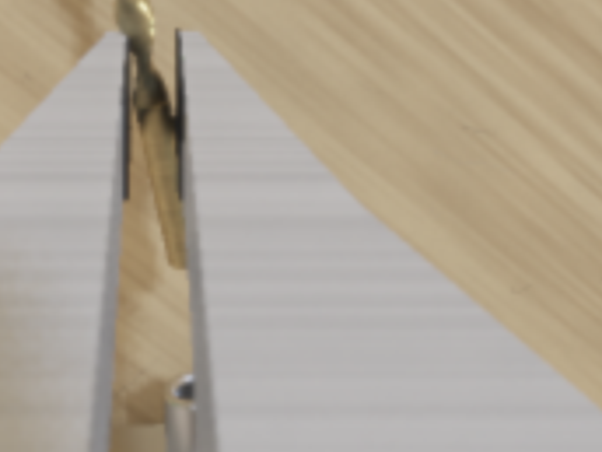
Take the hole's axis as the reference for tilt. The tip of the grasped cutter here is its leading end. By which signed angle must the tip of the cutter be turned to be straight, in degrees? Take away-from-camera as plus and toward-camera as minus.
-3°

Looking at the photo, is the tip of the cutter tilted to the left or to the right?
To the right.
